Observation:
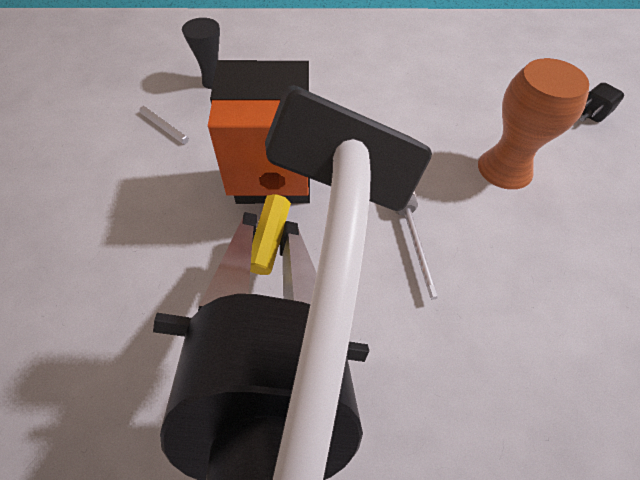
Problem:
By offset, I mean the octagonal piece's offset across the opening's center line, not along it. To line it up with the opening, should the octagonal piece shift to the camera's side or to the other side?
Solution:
the camera's side

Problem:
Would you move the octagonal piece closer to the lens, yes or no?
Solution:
Yes

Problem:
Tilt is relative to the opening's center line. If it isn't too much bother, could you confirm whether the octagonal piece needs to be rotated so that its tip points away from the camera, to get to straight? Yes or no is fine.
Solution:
Yes

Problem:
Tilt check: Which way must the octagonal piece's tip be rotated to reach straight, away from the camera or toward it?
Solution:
The tip must be rotated 8° away from the camera.

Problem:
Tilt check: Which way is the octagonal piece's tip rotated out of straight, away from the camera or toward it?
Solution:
The tip is rotated 8° toward the camera.

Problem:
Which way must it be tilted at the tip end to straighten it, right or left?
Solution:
left

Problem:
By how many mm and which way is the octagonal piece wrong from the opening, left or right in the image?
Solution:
5.3 mm right

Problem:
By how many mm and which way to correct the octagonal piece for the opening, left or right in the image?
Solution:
5.3 mm left
